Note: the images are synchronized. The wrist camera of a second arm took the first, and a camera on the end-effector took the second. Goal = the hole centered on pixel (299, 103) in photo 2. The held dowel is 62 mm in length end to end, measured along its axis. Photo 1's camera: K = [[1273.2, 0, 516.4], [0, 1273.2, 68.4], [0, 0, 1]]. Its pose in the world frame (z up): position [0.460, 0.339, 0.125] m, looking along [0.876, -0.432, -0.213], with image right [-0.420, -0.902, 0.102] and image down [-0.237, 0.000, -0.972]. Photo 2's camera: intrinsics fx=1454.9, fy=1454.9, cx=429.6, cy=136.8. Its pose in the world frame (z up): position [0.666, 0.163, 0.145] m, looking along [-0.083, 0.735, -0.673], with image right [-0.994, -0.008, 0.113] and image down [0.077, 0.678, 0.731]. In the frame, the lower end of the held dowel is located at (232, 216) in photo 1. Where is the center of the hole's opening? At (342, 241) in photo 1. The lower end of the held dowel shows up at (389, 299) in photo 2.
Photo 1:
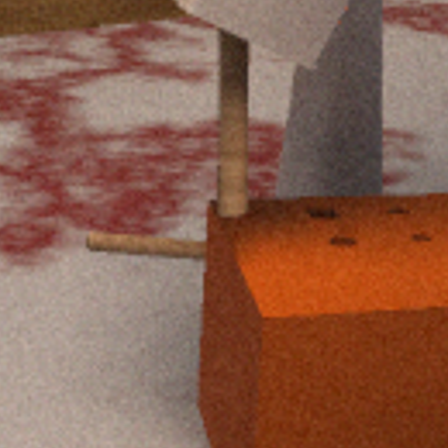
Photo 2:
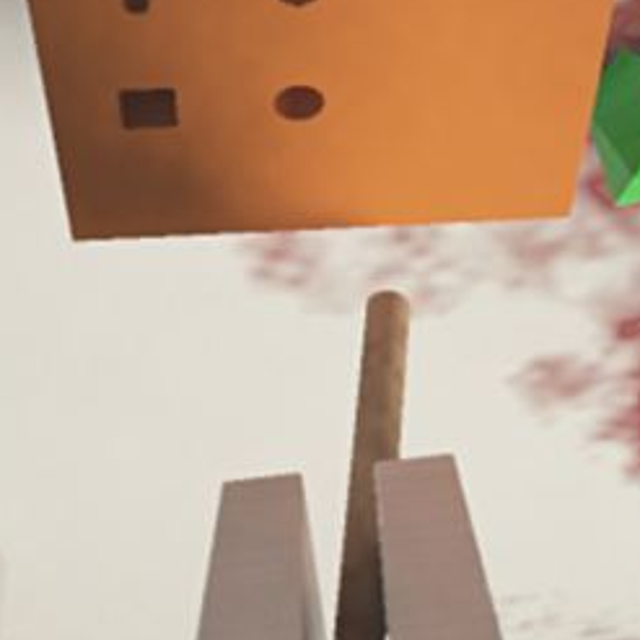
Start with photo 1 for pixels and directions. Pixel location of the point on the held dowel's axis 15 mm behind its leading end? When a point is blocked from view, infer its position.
(233, 126)

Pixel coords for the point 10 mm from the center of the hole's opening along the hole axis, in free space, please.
(346, 188)

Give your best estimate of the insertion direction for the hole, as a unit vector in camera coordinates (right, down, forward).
[-0.10, 0.97, 0.21]

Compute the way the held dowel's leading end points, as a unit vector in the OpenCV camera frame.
[-0.03, 1.00, 0.07]

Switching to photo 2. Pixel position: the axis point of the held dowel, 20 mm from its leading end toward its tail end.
(374, 464)

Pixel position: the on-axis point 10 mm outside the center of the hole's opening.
(304, 177)

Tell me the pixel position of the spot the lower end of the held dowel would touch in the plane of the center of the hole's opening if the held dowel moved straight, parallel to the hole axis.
(381, 235)

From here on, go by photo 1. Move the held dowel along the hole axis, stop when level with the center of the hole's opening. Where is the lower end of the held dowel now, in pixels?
(229, 266)

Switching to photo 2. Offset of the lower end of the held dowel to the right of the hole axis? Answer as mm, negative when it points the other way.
+7.3

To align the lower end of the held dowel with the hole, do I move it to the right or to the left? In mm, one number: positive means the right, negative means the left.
-7.3

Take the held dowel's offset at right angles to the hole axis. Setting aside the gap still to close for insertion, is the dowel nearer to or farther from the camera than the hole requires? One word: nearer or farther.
farther

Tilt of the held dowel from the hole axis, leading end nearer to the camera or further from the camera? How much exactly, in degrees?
0.2° nearer

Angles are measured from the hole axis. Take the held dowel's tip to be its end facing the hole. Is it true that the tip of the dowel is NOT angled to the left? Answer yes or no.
yes

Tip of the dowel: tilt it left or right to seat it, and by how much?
Left by 9.5°
